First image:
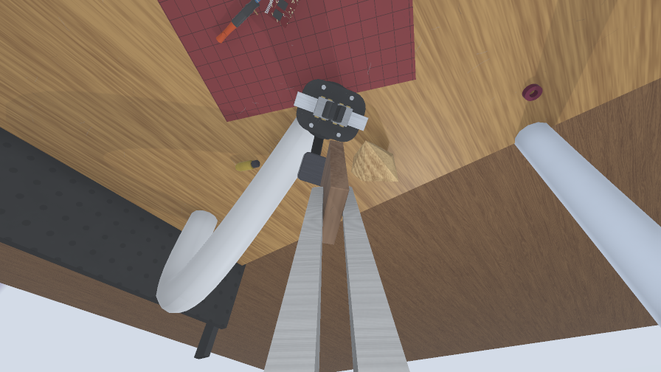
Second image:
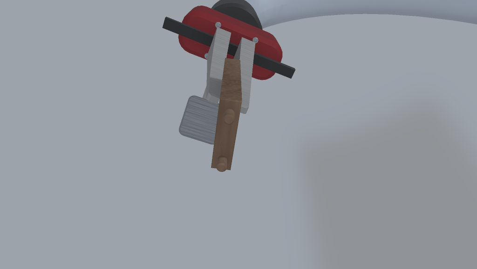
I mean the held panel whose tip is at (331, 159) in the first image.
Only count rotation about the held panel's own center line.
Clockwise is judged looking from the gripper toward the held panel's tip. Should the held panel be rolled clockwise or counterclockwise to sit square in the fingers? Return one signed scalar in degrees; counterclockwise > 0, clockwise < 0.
13

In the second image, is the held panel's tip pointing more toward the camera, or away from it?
Toward

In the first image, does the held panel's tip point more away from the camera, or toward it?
Away

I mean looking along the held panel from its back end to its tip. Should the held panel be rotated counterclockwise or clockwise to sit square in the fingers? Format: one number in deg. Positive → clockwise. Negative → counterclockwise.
-13

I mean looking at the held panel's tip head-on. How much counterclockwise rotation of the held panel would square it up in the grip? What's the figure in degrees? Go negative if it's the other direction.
-13
